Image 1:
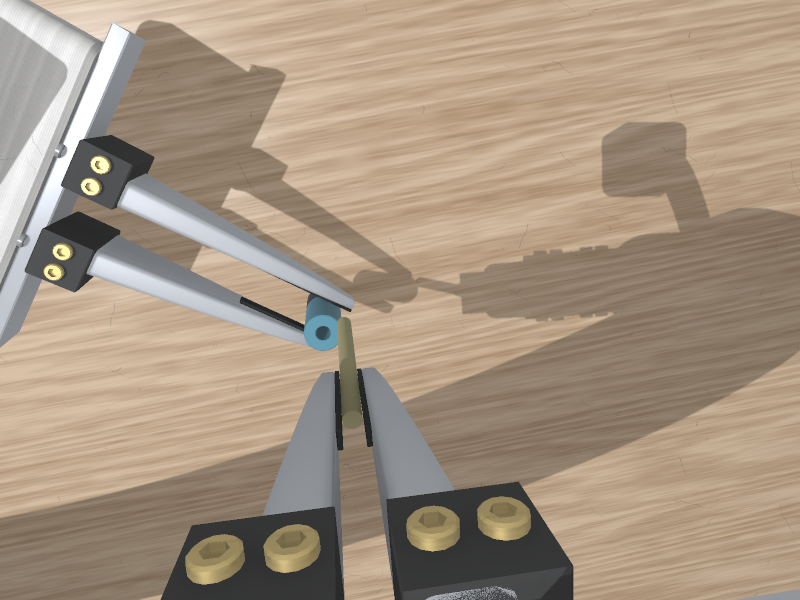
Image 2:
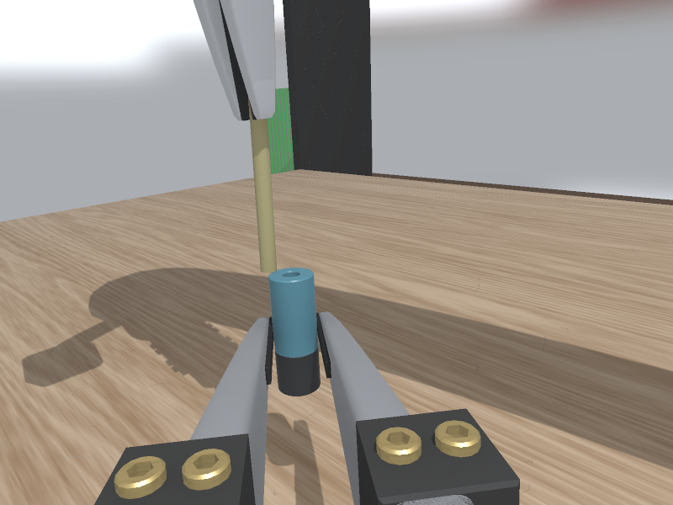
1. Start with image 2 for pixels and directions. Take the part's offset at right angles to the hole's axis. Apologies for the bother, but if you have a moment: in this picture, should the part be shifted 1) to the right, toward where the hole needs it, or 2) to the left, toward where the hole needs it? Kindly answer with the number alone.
1

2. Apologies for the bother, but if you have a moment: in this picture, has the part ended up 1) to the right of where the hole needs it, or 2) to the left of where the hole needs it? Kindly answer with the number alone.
2

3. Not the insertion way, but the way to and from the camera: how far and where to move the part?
5 mm closer to the camera

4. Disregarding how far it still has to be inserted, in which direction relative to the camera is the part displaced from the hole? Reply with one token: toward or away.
away
